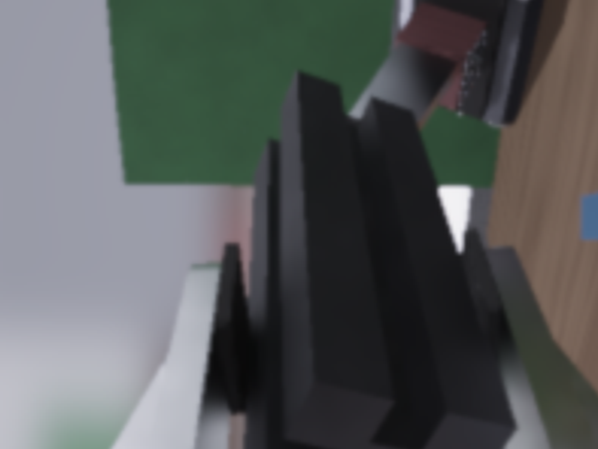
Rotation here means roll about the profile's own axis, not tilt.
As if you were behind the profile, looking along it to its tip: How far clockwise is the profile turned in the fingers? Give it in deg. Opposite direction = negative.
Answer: 25
